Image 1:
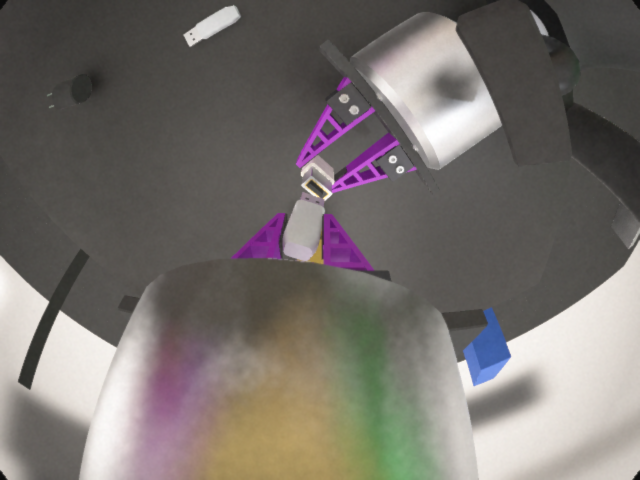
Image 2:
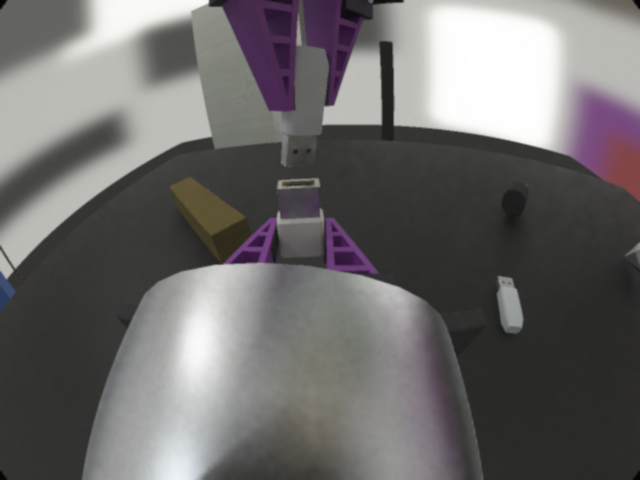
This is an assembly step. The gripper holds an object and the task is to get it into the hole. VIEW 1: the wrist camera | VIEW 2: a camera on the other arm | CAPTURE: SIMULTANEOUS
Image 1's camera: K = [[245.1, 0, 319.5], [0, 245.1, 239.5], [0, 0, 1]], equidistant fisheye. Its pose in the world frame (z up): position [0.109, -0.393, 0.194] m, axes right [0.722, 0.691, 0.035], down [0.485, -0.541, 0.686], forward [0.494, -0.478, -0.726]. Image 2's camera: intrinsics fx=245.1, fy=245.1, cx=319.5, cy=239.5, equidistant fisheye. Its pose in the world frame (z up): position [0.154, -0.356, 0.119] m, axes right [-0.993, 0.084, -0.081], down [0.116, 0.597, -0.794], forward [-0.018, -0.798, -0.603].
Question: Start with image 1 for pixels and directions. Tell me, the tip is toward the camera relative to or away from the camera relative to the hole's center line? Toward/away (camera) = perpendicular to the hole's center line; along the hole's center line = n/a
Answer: Away

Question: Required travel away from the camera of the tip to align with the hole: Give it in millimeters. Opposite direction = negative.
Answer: -2.0
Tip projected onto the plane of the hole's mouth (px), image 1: (313,192)
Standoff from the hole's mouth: 6.7 mm

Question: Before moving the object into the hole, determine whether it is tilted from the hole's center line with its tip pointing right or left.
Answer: Right

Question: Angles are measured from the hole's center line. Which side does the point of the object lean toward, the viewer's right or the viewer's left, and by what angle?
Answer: The viewer's right, 5°
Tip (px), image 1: (312,199)
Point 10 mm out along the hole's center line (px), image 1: (316,199)
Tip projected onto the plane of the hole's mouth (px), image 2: (298,180)
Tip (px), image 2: (298,164)
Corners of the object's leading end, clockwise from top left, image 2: (280,163), (309,161), (315,164), (285,167)

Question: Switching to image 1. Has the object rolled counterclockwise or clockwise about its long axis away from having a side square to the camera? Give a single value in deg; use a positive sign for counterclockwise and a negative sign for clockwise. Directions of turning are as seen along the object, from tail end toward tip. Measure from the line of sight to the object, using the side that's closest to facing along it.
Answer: -2
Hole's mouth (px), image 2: (298,183)

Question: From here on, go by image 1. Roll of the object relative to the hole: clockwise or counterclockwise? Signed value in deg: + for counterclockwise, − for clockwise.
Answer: 27

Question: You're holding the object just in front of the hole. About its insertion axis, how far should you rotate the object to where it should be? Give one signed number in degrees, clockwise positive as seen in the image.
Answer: +27°
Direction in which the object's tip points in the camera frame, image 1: [0.10, -0.59, 0.80]

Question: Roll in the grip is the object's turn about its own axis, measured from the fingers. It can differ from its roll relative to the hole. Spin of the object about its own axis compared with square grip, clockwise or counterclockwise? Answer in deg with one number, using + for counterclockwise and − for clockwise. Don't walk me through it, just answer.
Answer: -17

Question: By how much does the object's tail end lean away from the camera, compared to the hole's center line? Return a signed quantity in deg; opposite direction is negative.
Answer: -4

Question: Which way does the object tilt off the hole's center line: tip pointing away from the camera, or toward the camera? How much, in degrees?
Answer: Away, 4°
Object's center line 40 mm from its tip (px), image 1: (298,247)
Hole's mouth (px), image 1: (316,189)
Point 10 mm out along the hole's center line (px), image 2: (297,158)
